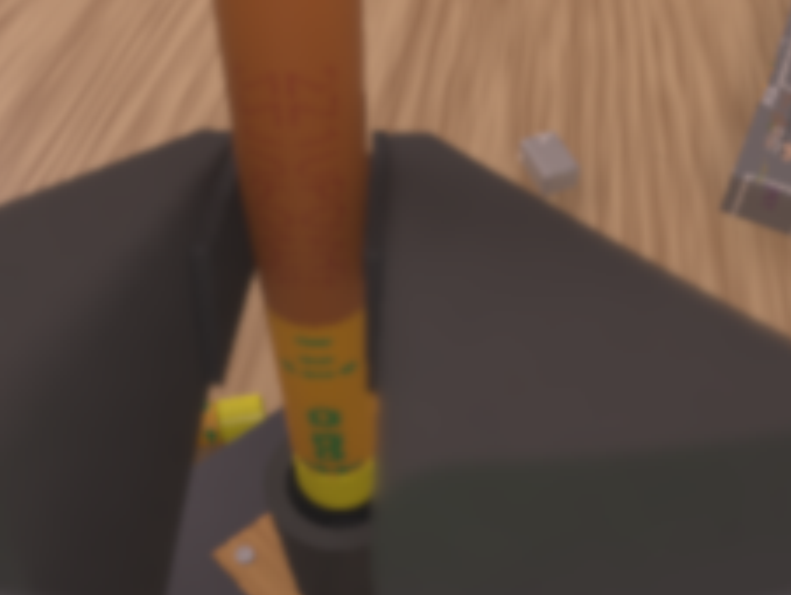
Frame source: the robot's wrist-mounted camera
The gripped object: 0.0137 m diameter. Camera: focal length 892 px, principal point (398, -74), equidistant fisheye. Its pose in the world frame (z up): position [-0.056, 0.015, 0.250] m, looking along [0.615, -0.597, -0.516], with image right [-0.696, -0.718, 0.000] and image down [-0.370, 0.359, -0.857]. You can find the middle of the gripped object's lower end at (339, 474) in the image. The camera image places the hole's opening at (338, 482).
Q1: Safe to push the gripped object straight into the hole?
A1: Yes. It's lined up and straight, so push it straight in.
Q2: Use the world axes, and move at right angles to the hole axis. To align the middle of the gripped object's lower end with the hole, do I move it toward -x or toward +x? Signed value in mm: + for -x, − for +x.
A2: -0.1
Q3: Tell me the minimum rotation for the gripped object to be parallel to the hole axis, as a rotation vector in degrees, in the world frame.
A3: [0, 0, 0]
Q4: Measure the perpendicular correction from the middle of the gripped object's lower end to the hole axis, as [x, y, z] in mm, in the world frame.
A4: [0.1, 0.4, 0.0]
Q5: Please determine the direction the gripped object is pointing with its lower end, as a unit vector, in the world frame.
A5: [0.00, 0.00, -1.00]
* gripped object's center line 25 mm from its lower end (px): (331, 409)
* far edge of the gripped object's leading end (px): (335, 445)
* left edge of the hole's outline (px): (285, 487)
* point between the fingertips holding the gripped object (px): (316, 189)
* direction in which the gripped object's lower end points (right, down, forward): [0.00, 0.86, 0.51]
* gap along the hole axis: 3.1 mm
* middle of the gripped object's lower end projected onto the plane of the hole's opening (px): (340, 481)
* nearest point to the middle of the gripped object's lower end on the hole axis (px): (337, 475)
